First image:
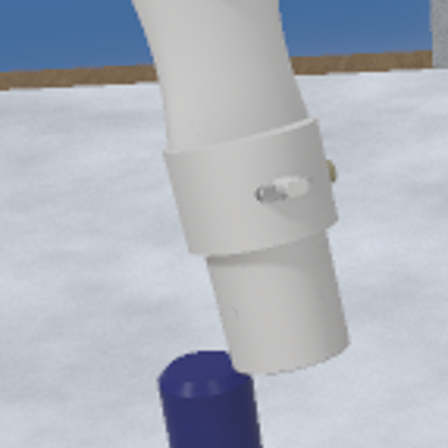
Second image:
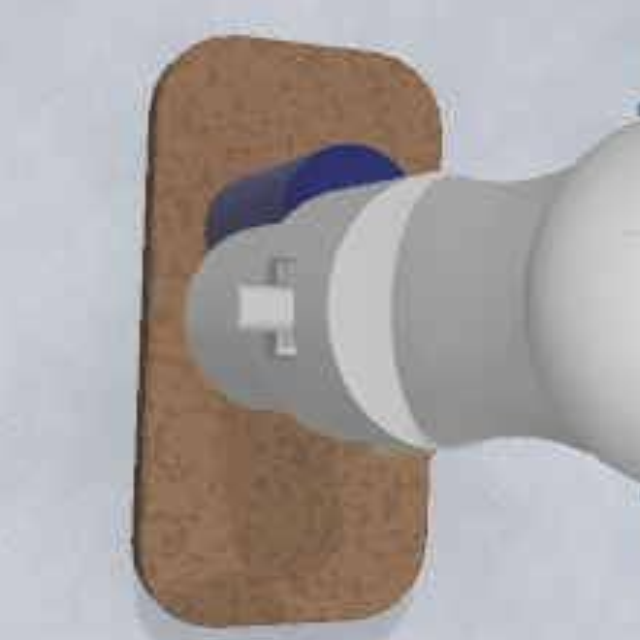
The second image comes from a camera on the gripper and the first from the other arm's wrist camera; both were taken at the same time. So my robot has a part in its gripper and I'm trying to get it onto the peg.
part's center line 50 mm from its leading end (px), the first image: (224, 68)

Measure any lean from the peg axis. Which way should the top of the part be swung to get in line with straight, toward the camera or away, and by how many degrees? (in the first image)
Toward the camera, 10°
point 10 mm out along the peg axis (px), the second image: (383, 208)
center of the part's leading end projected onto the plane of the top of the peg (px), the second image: (265, 318)
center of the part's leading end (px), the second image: (270, 318)

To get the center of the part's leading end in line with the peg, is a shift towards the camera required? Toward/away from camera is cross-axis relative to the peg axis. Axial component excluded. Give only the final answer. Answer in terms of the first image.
no

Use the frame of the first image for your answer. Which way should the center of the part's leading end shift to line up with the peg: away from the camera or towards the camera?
away
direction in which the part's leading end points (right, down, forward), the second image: [-0.59, 0.02, 0.81]
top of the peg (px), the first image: (203, 366)
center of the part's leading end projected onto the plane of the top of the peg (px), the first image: (293, 367)
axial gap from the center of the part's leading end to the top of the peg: 3 mm
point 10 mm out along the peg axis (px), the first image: (194, 316)
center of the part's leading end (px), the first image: (292, 355)

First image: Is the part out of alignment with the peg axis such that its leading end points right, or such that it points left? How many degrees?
right, 6 degrees
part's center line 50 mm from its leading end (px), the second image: (514, 308)
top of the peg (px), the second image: (356, 213)

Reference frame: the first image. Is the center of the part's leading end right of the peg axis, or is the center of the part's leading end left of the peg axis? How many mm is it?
right, 17 mm

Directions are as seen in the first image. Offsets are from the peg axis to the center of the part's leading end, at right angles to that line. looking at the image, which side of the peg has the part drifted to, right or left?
right
